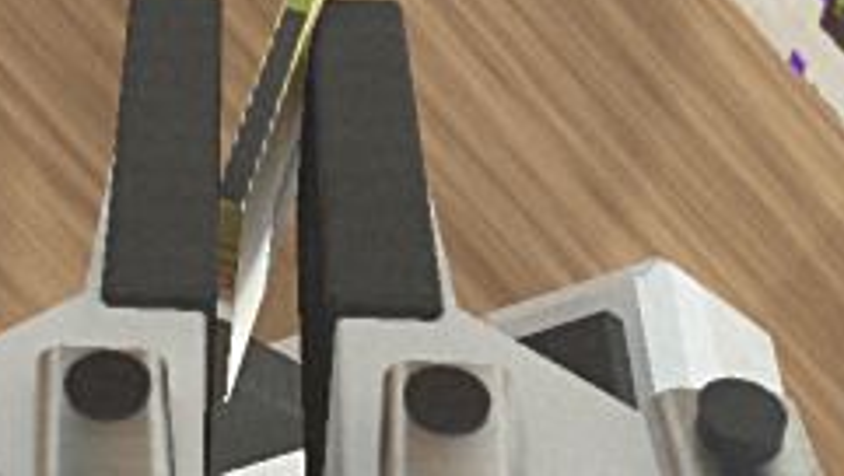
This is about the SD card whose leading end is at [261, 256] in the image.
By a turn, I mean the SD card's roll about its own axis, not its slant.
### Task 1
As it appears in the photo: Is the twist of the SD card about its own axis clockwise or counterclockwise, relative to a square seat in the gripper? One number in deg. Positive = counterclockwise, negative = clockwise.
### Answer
-17
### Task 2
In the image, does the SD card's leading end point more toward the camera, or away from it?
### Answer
Away
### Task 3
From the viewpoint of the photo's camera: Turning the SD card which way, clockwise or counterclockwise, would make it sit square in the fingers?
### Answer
Counterclockwise
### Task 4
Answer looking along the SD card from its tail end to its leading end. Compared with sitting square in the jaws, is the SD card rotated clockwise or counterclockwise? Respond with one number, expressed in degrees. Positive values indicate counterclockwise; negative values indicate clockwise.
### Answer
-17
